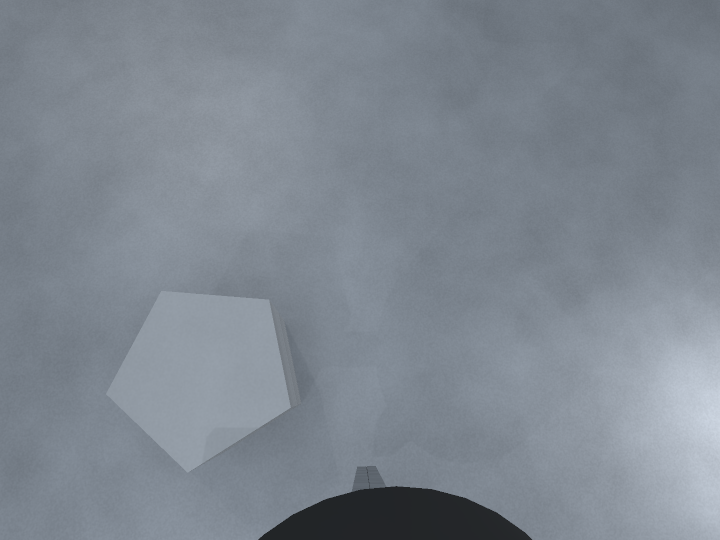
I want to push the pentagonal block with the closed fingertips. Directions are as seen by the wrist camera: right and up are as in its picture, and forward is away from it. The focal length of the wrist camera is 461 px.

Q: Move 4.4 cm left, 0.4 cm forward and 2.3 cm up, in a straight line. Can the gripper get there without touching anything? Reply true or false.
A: false
